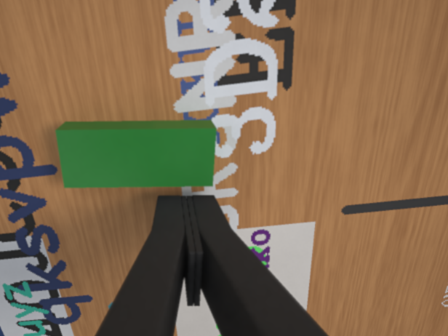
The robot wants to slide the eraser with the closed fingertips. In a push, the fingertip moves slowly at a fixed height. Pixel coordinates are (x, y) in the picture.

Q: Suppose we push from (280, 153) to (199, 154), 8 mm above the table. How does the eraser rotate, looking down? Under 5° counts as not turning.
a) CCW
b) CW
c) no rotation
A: c
